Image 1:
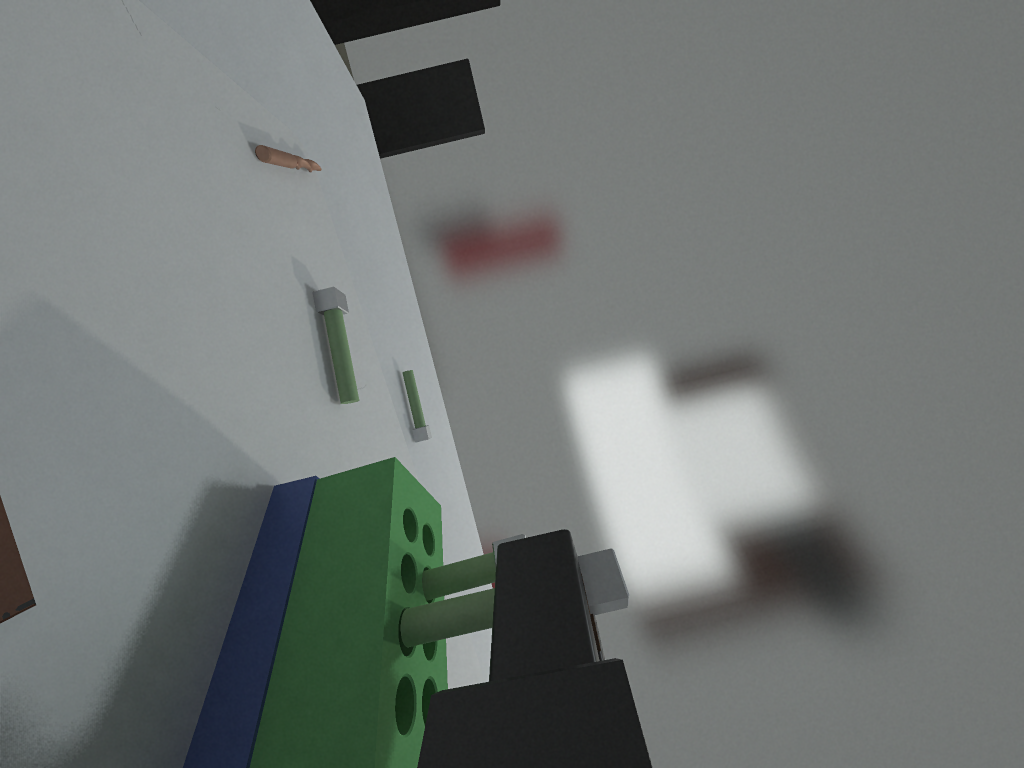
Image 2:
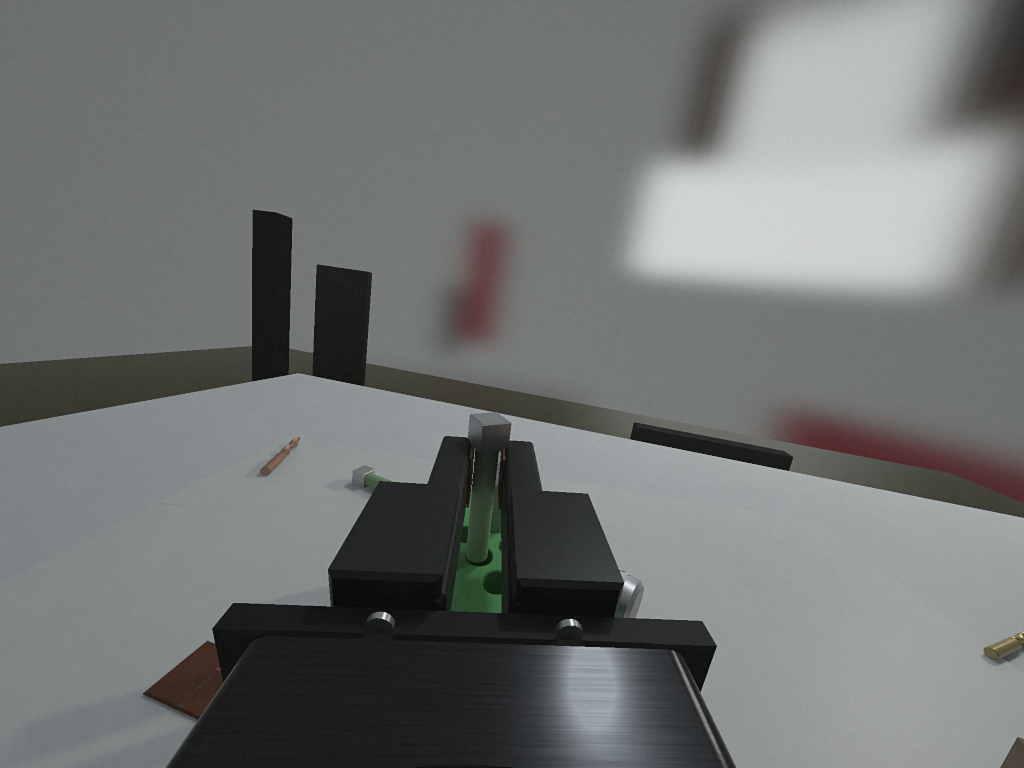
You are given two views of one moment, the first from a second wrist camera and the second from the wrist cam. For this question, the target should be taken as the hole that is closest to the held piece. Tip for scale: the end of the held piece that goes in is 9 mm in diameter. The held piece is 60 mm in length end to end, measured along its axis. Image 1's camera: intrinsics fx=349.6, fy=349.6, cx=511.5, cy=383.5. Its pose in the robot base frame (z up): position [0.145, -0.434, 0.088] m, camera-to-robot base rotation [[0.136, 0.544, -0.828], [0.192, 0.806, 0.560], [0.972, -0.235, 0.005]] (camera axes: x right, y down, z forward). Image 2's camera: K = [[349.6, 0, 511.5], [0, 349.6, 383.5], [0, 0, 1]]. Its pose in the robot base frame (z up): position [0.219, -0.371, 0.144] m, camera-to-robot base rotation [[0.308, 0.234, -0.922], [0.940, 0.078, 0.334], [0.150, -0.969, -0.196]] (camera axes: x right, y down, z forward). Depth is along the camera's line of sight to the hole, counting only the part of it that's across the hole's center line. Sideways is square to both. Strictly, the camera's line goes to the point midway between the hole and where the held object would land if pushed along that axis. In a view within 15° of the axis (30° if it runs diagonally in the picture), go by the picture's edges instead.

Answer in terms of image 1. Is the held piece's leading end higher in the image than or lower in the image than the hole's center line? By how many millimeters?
Higher, 0.9 mm
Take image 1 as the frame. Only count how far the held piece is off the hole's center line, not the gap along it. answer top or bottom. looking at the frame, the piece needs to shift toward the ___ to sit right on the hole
bottom
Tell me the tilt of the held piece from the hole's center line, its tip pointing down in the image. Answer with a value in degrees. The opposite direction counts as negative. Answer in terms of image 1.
-1
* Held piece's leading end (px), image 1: (407, 627)
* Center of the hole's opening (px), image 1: (408, 631)
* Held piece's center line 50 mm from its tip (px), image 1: (584, 586)
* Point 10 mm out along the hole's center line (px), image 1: (442, 622)
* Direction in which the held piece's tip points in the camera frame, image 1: [-0.96, 0.26, 0.05]
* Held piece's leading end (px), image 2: (476, 554)
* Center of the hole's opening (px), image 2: (479, 555)
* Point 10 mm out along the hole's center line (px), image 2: (480, 534)
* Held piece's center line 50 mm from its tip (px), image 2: (487, 443)
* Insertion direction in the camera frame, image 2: [-0.09, 0.97, 0.23]
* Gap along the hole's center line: 0.3 mm
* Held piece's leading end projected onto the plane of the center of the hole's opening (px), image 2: (476, 555)
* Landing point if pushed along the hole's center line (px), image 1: (407, 627)
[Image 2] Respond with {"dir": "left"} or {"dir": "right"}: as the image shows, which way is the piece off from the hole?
{"dir": "left"}
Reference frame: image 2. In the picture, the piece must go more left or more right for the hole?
More right
